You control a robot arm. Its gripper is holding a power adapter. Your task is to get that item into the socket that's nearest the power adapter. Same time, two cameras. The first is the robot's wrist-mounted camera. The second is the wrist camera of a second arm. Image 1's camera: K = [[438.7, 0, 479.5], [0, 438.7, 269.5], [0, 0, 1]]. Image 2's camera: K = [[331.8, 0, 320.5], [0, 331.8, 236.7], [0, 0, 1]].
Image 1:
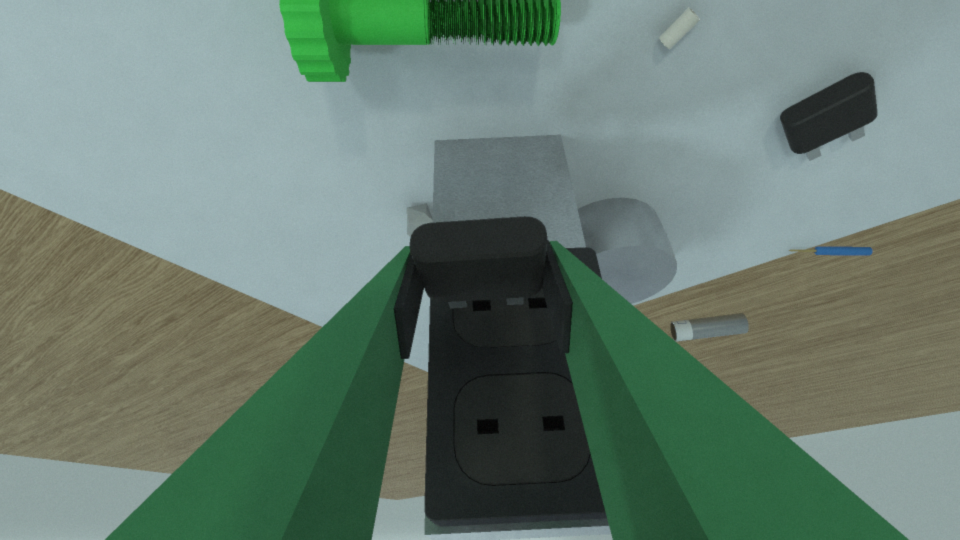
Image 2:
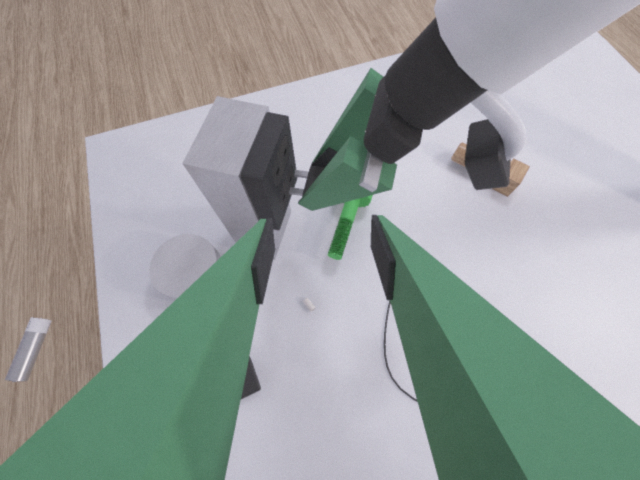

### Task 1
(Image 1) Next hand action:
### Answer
Tilt the power adapter's back end 3 degrees right and 4 degrees to the far side, pivoting on its tip. Shift the power adapter 9.0 mm right and 0.9 mm to the far side. Then guide it straight in.

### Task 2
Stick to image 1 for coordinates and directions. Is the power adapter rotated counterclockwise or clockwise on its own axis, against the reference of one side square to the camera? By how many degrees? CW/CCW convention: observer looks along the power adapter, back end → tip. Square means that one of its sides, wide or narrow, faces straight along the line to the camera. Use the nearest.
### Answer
Clockwise, 5 degrees

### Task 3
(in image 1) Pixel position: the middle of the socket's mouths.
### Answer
[509, 304]

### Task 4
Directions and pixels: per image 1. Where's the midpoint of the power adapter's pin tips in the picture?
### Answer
[486, 302]

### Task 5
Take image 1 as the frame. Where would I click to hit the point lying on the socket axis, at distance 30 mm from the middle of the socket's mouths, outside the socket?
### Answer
[512, 259]

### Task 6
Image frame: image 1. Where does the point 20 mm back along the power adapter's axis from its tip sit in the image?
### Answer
[483, 277]

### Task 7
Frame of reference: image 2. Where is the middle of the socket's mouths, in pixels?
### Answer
[287, 188]

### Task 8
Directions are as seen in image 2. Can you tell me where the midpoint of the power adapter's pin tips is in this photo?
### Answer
[292, 181]

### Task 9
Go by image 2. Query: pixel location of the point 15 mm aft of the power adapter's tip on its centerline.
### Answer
[306, 183]

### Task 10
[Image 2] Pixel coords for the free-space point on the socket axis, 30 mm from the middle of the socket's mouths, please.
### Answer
[315, 194]

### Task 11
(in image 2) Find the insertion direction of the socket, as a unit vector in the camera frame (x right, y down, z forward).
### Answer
[-0.97, -0.23, 0.12]

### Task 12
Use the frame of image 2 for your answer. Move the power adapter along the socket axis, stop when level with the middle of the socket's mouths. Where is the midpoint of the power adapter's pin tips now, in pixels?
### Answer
[289, 181]

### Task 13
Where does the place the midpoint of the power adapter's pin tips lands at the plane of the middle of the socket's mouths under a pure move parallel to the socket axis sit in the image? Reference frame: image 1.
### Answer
[486, 305]
